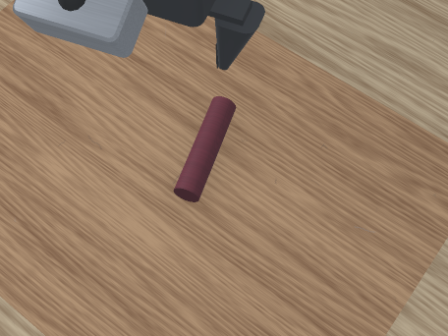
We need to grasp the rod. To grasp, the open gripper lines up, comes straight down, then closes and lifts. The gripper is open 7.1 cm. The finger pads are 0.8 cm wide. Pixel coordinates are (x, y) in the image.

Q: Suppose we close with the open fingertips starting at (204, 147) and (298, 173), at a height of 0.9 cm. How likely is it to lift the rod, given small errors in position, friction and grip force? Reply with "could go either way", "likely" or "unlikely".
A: unlikely
